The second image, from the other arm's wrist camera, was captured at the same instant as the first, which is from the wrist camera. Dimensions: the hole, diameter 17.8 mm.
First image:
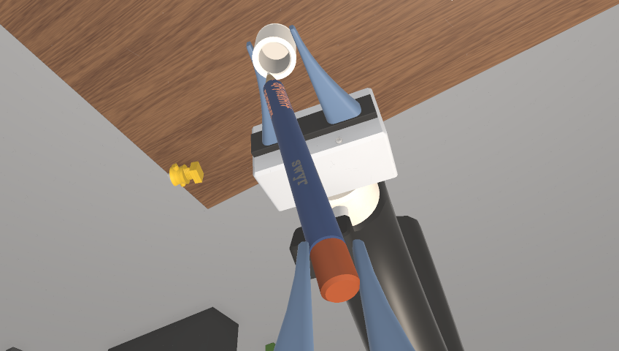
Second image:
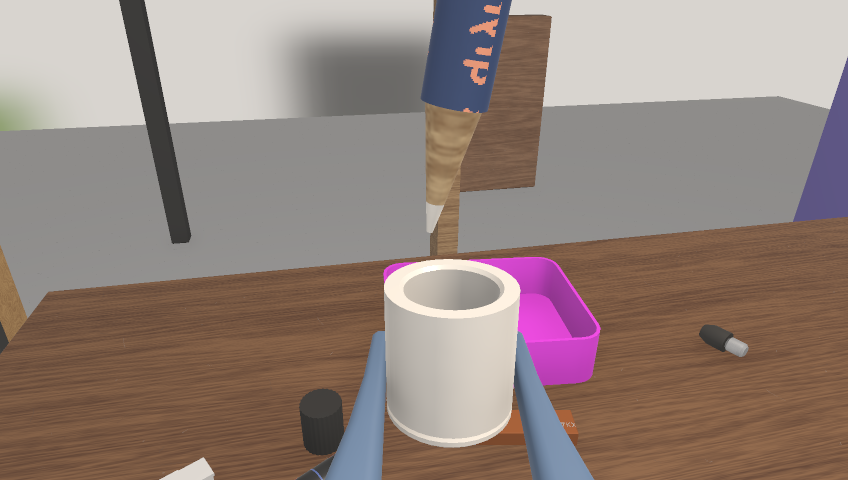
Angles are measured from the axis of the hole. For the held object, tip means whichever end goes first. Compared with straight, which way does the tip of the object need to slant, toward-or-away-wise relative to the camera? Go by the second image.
Toward the camera
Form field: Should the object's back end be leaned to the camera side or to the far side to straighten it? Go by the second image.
The back end should be leaned 2.8° to the far side.
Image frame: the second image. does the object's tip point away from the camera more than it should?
yes
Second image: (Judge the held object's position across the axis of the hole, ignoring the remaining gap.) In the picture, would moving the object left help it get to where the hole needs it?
No
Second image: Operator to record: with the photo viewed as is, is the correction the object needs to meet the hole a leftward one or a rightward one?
Rightward
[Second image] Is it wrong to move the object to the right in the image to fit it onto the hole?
No
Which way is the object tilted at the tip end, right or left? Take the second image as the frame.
Left
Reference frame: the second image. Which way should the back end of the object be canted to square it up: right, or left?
It should be canted left.
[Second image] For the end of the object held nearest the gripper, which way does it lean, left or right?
right
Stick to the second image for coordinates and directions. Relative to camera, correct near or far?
Far
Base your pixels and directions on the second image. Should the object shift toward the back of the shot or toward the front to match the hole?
Toward the back
